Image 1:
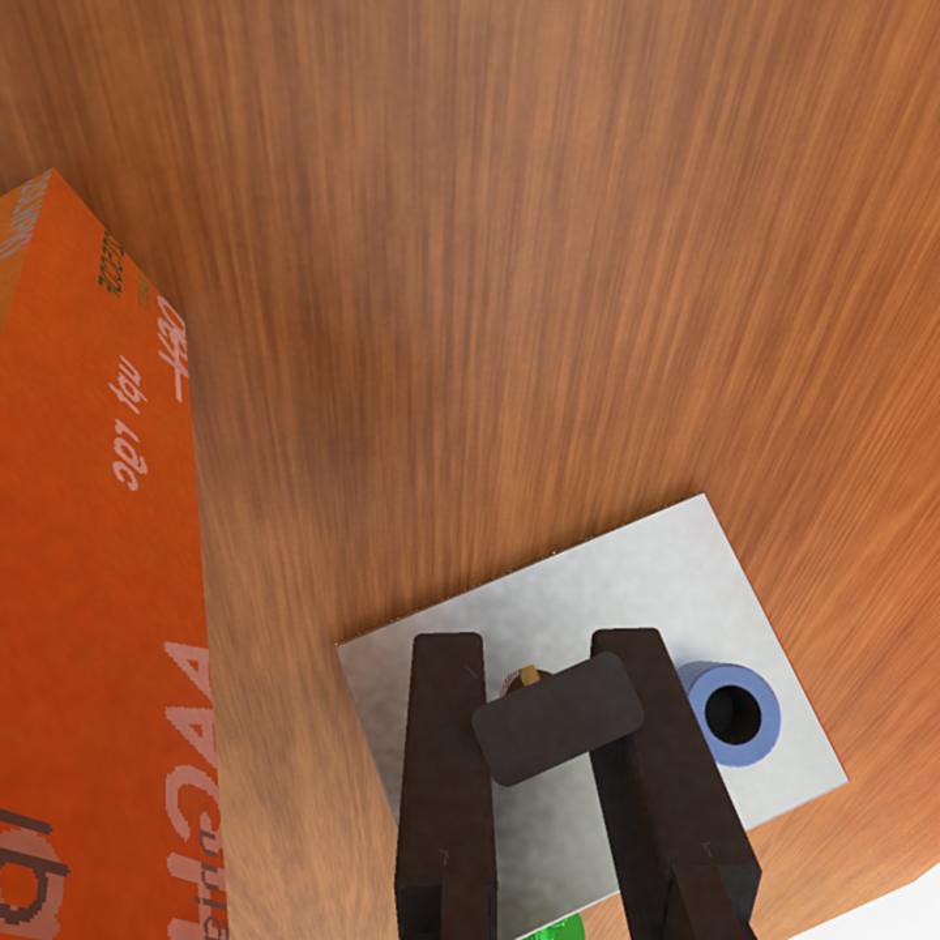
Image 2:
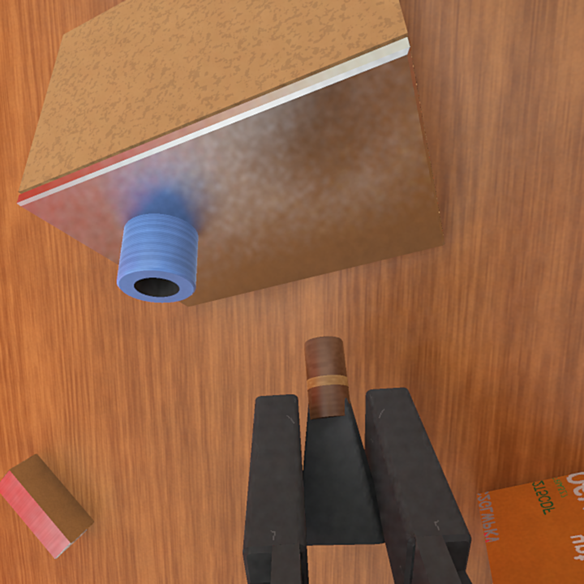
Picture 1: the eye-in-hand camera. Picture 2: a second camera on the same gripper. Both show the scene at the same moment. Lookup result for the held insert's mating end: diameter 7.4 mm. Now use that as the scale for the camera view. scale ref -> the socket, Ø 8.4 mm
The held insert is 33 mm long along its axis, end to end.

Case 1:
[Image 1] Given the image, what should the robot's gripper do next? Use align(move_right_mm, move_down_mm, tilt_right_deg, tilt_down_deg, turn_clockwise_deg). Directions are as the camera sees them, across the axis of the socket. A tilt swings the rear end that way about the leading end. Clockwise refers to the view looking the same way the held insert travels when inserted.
align(31.1, 3.4, 1, 2, 0)
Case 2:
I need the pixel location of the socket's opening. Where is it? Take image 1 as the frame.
(733, 714)
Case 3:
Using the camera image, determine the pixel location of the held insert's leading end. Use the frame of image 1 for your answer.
(527, 697)
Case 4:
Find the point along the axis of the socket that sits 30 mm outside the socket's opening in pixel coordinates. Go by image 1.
(844, 746)
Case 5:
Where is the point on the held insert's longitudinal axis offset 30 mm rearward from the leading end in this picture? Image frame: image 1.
(554, 715)
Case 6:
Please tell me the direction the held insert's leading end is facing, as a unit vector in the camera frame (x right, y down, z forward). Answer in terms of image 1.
[0.00, 0.27, 0.96]
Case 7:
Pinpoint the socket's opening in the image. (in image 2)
(156, 287)
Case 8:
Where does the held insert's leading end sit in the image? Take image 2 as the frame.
(323, 342)
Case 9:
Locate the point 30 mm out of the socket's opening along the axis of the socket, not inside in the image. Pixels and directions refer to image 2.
(141, 455)
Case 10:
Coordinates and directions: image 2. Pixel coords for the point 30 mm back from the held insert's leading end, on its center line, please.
(341, 523)
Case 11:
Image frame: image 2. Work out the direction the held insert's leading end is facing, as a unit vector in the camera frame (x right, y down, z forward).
[-0.06, -0.91, 0.41]
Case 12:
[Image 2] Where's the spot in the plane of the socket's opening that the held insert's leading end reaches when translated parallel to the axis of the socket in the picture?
(318, 287)
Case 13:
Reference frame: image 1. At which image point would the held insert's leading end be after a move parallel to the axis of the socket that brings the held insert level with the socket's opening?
(520, 690)
